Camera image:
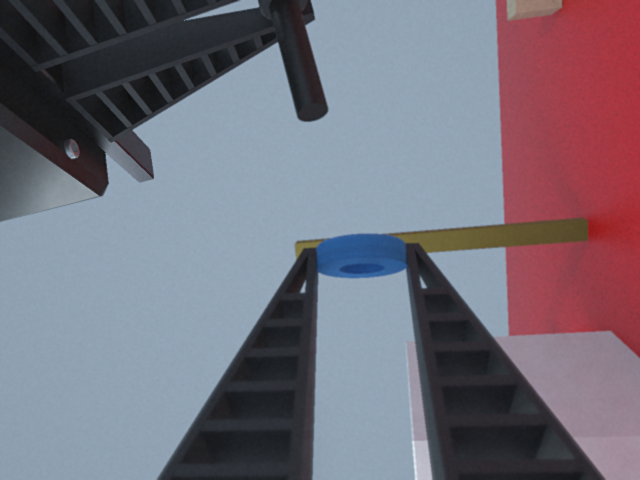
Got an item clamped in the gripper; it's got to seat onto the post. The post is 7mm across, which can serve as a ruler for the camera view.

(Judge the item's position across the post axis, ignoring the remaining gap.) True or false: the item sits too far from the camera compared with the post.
True

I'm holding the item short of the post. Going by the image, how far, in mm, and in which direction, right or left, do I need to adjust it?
2 mm, left

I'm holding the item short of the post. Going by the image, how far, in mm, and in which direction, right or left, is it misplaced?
2 mm, right
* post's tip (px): (312, 112)
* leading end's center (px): (360, 245)
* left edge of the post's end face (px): (297, 117)
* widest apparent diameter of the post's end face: 33 px
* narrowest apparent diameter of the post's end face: 17 px
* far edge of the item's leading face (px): (363, 256)
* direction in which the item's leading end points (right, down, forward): [-0.02, -0.96, 0.28]
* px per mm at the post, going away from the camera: 2.4
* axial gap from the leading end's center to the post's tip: 30 mm
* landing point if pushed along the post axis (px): (325, 119)
